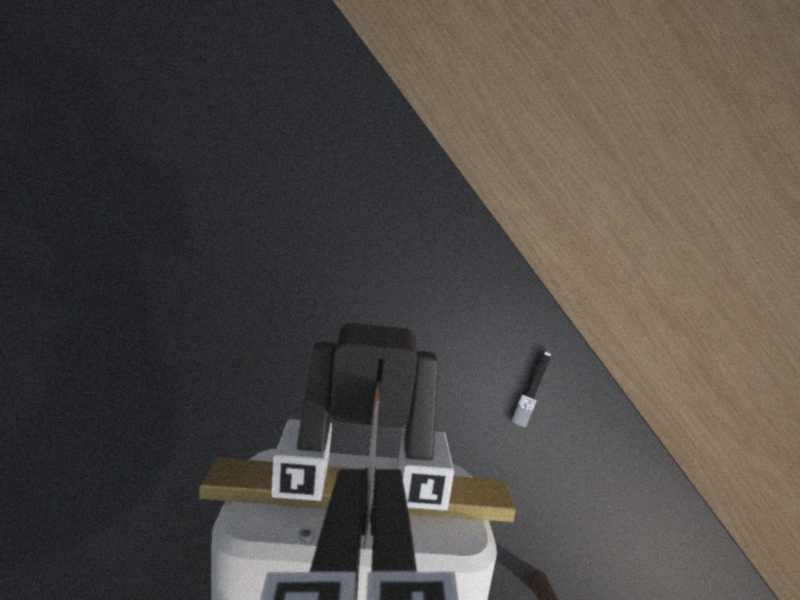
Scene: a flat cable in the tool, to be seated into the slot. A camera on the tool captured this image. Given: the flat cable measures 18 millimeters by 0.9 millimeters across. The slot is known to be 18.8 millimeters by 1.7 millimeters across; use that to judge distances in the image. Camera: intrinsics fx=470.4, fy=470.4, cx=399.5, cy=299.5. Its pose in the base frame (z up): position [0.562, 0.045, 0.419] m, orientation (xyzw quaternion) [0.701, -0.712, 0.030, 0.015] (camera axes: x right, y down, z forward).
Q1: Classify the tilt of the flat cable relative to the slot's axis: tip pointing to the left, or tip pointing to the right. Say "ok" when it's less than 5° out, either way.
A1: ok
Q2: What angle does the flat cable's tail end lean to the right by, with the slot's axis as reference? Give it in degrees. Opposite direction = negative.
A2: 0
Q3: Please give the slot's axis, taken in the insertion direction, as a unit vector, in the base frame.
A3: [0.42, -0.05, -0.90]
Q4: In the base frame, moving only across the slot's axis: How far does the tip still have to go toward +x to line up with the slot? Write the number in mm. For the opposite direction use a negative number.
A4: 7.2
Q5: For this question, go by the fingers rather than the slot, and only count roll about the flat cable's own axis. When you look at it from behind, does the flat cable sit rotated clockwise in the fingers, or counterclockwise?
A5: clockwise
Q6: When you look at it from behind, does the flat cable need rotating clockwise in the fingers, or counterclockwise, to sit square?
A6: counterclockwise
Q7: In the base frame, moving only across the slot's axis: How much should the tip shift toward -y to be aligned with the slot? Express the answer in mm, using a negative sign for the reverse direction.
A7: 1.0
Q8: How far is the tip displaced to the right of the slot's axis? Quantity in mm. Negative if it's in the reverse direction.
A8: -0.6
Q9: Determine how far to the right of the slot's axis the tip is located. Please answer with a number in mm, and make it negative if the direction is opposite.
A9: -0.6
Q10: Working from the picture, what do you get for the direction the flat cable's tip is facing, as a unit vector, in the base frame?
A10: [0.44, -0.06, -0.90]
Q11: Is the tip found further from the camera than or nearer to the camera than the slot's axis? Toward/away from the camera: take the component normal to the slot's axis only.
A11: Further
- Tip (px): (375, 404)
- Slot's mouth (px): (378, 383)
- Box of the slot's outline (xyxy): [372, 358, 383, 407]
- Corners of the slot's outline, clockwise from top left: (378, 358), (383, 359), (378, 407), (372, 406)
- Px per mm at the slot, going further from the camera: 2.6
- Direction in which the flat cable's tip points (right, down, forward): [-0.01, -0.42, 0.91]
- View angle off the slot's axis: 34°
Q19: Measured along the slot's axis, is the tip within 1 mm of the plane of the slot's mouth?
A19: Yes
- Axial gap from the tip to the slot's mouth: 0.3 mm
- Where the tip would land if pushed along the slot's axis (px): (375, 403)
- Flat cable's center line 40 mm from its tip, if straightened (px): (370, 498)
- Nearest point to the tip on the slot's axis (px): (378, 384)
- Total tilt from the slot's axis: 1°
